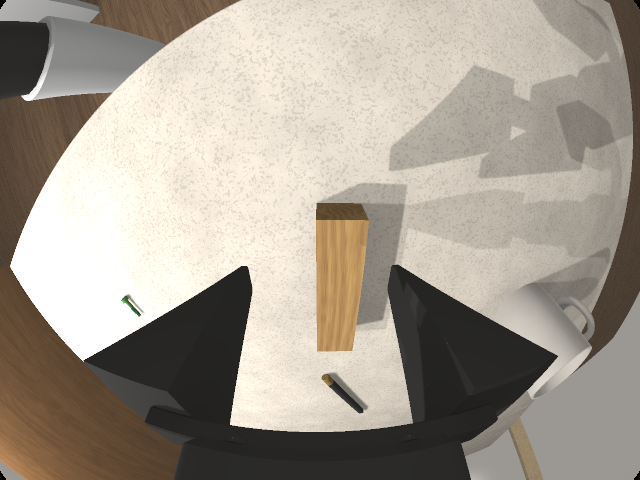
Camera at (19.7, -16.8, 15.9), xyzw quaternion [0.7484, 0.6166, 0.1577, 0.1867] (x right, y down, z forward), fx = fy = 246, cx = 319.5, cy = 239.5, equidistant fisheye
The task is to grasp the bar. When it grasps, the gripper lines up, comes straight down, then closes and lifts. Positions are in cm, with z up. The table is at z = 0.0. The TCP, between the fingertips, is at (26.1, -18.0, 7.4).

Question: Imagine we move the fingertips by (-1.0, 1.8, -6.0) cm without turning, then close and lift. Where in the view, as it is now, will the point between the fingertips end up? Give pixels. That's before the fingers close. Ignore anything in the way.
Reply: (344, 203)

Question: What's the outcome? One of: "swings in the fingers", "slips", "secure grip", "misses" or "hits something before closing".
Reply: secure grip

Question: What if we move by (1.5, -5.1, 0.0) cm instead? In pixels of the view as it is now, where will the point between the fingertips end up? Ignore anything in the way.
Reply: (229, 314)

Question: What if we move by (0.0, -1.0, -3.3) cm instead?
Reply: (302, 244)
